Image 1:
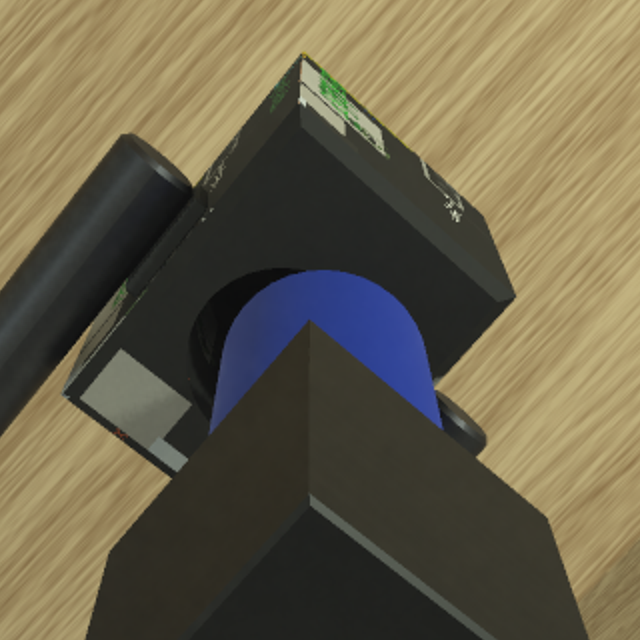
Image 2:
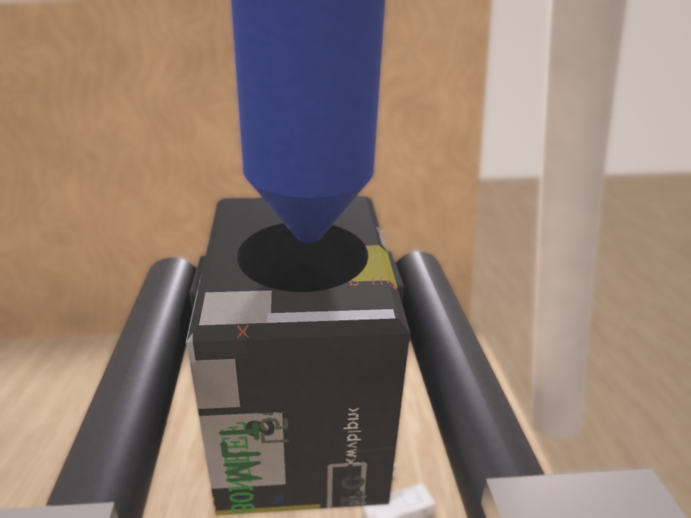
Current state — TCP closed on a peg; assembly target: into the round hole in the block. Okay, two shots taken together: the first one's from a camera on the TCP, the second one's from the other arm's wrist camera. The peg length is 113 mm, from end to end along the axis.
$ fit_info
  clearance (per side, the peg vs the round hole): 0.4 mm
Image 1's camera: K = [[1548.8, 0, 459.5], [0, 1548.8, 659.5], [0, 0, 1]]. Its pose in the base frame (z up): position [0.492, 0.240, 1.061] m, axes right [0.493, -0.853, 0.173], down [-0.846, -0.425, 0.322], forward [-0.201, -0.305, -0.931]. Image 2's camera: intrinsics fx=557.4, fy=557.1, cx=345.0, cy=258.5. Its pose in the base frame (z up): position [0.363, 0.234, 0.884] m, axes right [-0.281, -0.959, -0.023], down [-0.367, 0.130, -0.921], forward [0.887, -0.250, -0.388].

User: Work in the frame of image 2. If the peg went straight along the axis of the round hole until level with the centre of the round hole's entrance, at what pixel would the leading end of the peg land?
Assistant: (308, 236)
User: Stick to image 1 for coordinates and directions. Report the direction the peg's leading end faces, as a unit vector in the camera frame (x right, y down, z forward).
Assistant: [-0.09, -0.47, 0.88]
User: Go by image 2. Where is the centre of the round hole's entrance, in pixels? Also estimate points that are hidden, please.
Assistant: (303, 253)
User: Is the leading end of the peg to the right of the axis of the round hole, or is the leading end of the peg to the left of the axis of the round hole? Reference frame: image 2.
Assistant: right
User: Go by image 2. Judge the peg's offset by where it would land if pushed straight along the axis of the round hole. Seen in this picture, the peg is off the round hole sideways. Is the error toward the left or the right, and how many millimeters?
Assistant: Toward the right, 1.3 mm
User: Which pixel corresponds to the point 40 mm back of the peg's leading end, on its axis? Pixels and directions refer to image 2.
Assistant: (308, 48)
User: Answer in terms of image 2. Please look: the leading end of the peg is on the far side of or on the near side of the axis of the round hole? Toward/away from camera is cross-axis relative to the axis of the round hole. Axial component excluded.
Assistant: far side
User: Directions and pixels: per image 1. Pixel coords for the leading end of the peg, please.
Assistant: (324, 337)
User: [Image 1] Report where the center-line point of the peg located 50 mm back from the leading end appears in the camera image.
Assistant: (328, 466)
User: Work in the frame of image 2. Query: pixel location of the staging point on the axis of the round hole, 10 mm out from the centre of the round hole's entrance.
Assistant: (302, 211)
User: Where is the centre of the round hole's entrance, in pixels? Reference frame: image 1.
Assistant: (285, 365)
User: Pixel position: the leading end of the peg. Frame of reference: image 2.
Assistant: (308, 235)
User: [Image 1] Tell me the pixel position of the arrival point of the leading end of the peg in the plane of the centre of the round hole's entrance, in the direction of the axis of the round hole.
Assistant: (324, 336)
